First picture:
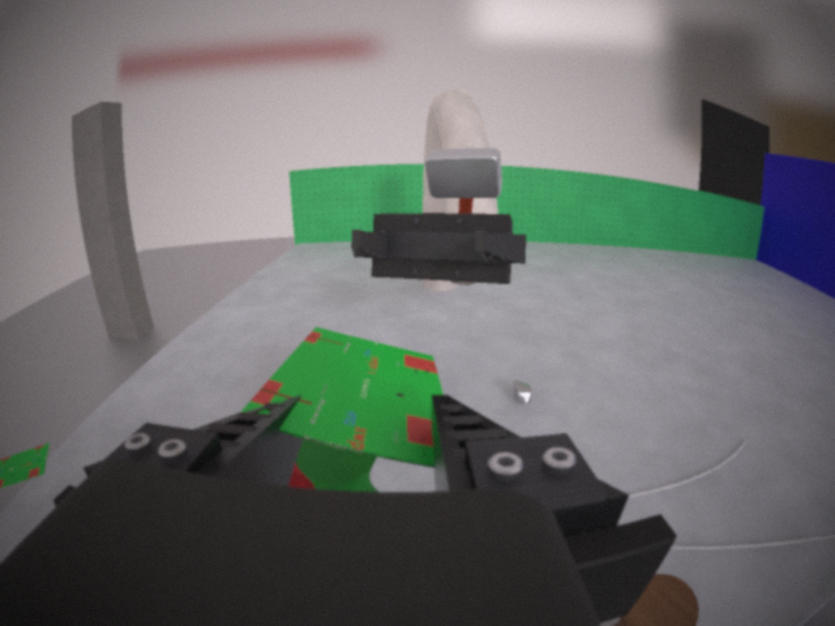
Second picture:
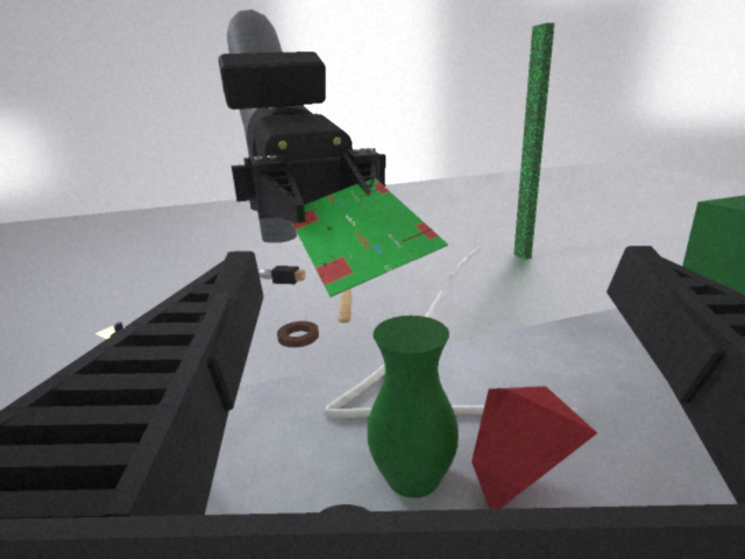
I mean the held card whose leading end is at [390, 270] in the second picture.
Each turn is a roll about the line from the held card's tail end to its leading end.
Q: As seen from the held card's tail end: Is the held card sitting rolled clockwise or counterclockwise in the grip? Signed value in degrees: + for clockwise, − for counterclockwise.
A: +16

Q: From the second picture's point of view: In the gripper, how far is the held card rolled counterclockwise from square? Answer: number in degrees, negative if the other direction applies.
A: +16

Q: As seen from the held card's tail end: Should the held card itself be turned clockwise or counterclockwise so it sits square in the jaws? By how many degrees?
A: Counterclockwise, 16 deg

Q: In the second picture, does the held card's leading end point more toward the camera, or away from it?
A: Toward
